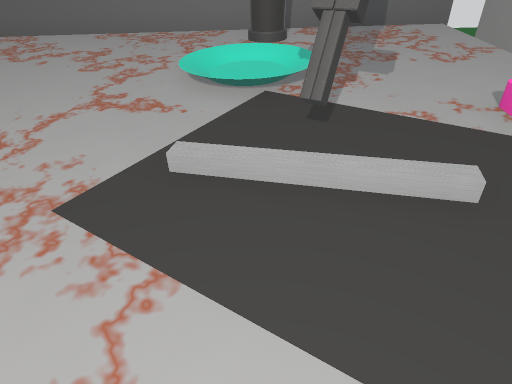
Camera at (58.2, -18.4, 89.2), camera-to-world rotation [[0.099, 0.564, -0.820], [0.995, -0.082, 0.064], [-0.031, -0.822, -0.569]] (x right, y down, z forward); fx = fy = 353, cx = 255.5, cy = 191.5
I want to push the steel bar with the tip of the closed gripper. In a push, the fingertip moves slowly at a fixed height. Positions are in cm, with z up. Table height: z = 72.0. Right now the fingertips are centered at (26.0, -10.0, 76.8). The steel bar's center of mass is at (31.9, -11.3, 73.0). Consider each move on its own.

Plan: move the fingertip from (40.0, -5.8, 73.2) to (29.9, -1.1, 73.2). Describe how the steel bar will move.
It slides, and turns counterclockwise by about 30° (seen from above).

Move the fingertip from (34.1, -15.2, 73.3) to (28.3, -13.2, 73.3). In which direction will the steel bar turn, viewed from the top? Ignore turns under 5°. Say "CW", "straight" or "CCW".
CW

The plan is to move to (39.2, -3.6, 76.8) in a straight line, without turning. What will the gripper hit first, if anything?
Nothing

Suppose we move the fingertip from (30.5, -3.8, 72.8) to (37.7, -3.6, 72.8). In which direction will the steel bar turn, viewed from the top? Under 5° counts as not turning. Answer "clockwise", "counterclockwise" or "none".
clockwise

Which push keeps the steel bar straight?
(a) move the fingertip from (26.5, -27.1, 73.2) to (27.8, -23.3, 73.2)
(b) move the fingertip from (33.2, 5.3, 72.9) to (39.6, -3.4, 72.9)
(a)

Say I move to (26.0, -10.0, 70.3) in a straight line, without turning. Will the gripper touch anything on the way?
Yes
